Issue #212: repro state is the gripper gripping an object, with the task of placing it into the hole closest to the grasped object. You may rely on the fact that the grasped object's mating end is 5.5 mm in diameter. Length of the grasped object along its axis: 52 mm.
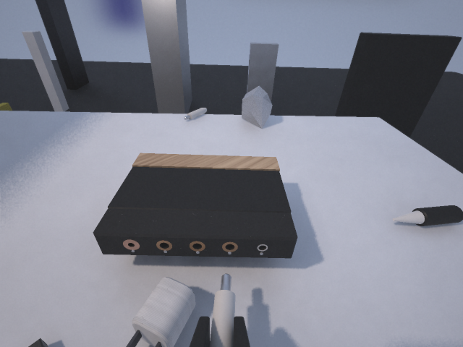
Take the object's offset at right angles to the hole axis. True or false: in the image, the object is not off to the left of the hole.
False
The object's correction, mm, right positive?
1.8 mm
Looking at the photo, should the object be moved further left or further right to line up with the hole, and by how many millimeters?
Further right, 1.8 mm
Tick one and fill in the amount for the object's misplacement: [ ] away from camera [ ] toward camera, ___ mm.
Away from camera, 2.5 mm
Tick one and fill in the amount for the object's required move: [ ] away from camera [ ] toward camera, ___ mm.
Toward camera, 2.5 mm
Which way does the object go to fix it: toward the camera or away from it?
Toward the camera, 2.5 mm.
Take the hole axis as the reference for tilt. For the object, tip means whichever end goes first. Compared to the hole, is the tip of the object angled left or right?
Right.
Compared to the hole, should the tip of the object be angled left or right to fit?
Left.
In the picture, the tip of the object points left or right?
right
